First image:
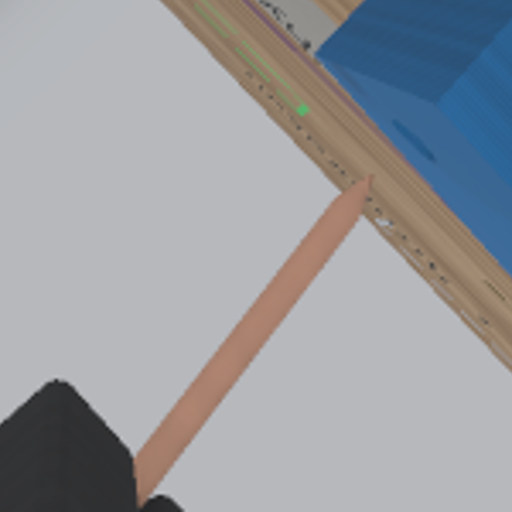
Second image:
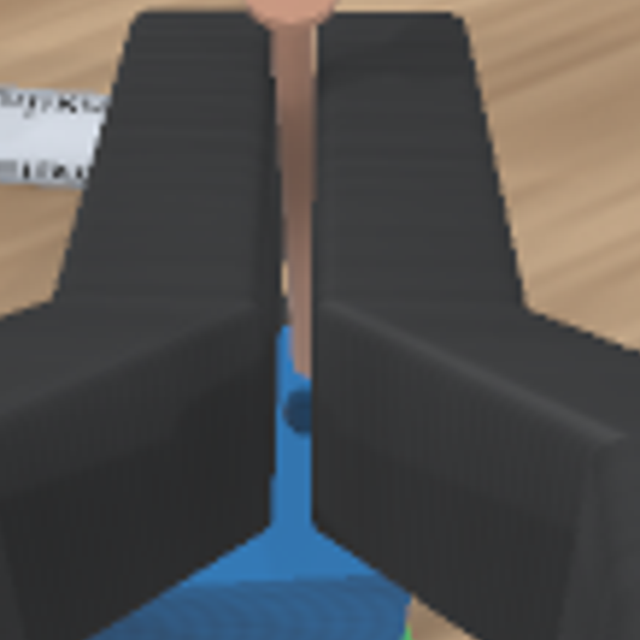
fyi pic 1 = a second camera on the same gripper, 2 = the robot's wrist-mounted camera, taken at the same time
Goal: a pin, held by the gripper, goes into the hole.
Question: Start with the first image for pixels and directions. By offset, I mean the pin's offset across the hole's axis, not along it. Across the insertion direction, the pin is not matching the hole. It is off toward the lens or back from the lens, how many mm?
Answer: Back from the lens, 1.2 mm.
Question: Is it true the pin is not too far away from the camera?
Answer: No
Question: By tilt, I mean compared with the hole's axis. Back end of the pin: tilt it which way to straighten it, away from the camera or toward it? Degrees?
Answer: Away from the camera, 4°
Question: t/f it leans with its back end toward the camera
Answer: true
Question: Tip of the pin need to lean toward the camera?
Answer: Yes
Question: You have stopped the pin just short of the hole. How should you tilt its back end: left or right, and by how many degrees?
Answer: Left, 4°
